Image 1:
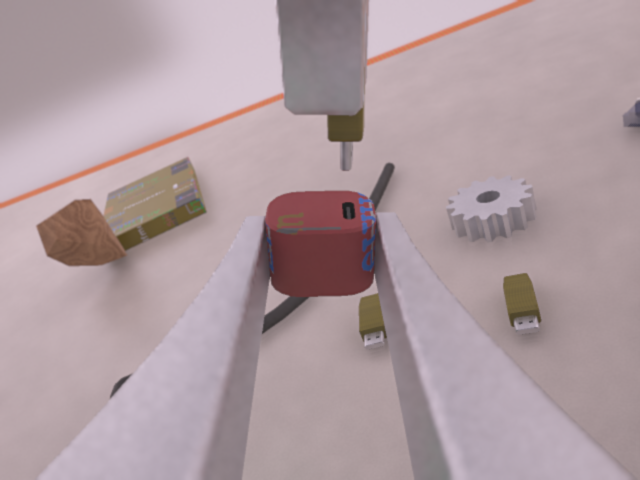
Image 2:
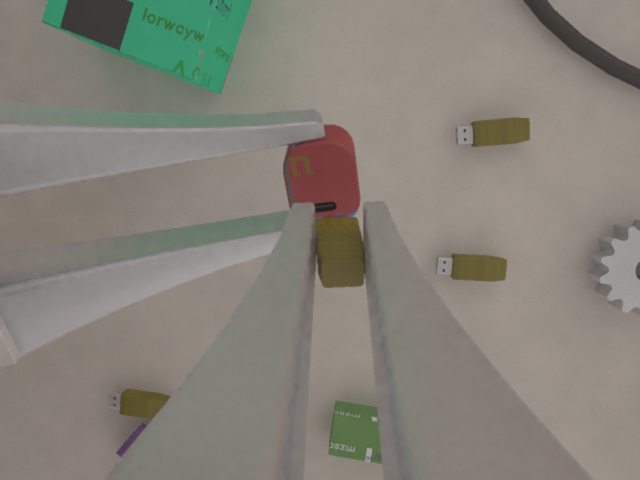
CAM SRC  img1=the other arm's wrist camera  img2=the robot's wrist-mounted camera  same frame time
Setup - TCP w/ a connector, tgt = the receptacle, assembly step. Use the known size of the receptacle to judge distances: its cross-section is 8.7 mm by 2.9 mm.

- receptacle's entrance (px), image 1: (348, 210)
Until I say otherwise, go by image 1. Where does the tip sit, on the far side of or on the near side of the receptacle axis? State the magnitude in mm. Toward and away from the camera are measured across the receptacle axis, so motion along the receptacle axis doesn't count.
far side, 4.0 mm
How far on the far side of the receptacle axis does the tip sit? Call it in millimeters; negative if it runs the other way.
4.0
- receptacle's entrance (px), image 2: (321, 207)
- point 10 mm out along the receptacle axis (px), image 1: (348, 169)
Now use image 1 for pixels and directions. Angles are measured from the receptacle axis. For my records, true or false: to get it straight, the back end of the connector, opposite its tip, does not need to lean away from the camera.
True
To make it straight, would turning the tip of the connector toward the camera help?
No
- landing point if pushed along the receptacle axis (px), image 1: (346, 202)
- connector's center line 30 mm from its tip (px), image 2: (342, 274)
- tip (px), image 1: (346, 165)
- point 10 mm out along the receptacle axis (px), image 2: (320, 222)
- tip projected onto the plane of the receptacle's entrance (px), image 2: (335, 204)
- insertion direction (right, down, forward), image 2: [0.04, -0.46, 0.89]
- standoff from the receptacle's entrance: 9.5 mm
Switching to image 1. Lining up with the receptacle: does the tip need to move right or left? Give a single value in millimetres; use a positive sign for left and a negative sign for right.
-0.5
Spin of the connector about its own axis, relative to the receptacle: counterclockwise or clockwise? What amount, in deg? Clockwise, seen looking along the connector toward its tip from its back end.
clockwise, 6 degrees
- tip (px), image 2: (335, 218)
